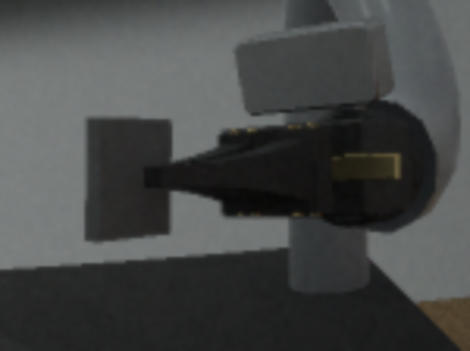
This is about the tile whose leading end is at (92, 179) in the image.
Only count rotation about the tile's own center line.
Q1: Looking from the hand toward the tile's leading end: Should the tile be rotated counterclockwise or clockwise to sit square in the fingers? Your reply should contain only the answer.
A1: clockwise
